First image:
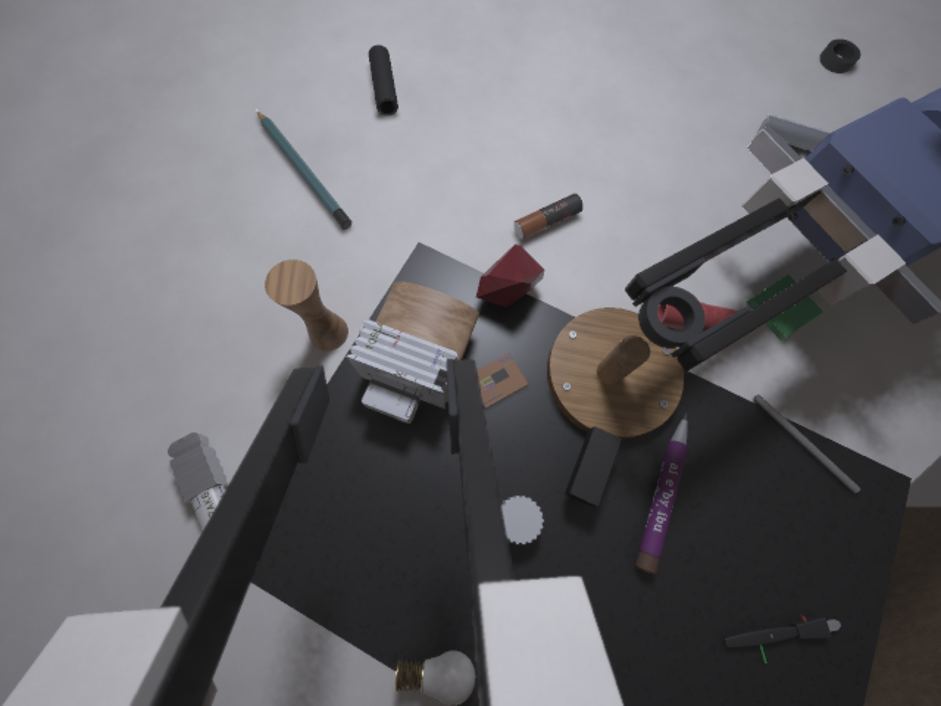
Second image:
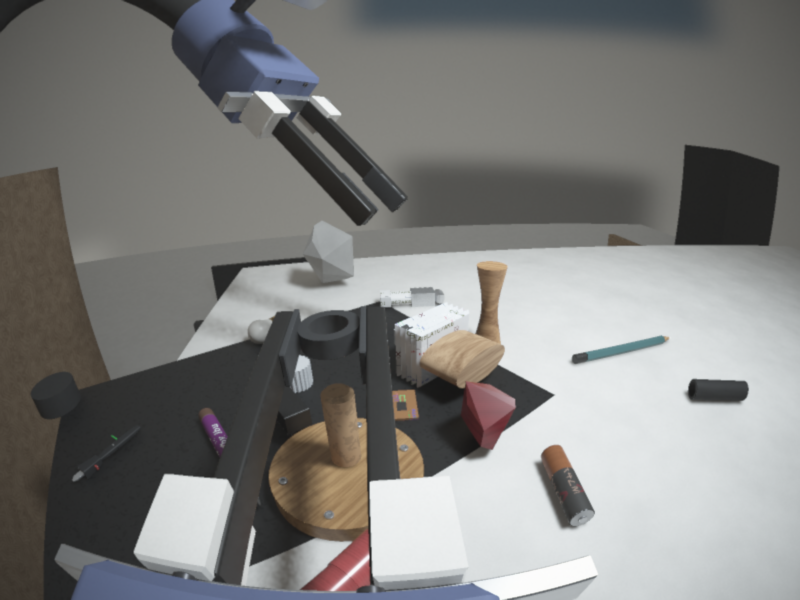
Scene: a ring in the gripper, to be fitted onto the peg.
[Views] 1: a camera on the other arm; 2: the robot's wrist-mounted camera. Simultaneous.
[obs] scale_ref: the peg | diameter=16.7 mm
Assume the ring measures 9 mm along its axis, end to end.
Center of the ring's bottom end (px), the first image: [666, 321]
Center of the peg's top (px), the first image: [636, 348]
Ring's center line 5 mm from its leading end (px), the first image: [671, 317]
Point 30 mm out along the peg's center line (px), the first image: [659, 328]
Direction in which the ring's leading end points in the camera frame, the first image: [-0.08, 0.29, 0.95]
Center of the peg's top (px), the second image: [336, 390]
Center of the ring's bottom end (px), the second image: [331, 343]
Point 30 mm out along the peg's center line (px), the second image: [329, 336]
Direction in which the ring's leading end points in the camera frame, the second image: [0.07, 0.90, 0.42]
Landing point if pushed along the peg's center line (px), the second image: [338, 397]
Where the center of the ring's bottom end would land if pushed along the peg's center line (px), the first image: [642, 341]

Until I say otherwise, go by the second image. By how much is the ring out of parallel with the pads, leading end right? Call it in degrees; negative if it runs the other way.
2.8

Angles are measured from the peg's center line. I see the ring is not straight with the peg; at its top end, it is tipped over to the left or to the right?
It is tipped to the left.

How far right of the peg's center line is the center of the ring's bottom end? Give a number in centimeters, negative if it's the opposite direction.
0.05

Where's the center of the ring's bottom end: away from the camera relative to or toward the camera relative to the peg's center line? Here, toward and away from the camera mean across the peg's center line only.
Toward

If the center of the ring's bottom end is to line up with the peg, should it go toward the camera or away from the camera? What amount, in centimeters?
Away, 0.55 cm

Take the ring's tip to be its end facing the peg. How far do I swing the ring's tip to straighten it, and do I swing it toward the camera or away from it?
2.0°, toward the camera

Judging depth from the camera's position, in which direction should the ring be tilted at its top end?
Away from the camera's position
